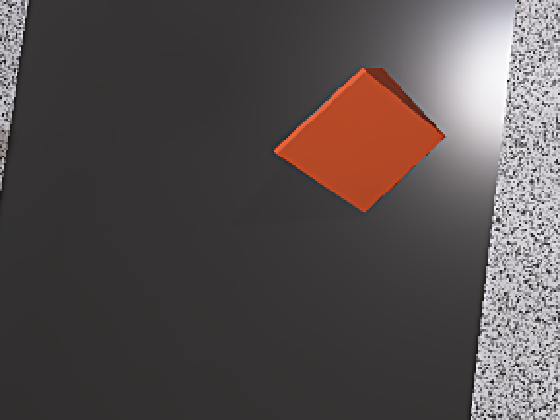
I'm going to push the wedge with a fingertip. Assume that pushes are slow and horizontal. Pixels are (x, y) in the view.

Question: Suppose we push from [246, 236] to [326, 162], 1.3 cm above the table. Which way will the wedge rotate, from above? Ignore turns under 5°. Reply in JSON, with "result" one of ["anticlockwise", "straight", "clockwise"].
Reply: {"result": "straight"}
